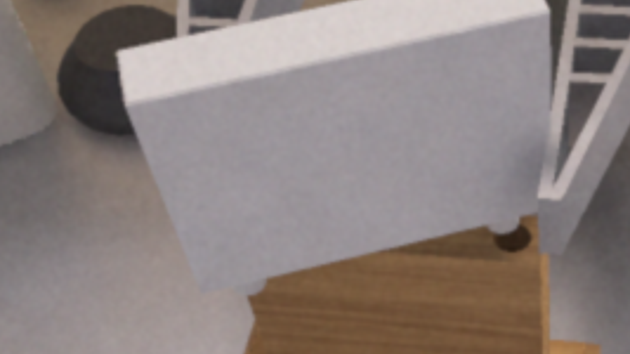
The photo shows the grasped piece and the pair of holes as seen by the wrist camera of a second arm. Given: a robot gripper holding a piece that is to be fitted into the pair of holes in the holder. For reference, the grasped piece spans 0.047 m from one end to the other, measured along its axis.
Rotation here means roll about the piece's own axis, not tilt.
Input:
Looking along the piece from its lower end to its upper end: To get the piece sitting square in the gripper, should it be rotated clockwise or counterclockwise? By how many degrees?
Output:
counterclockwise, 24°
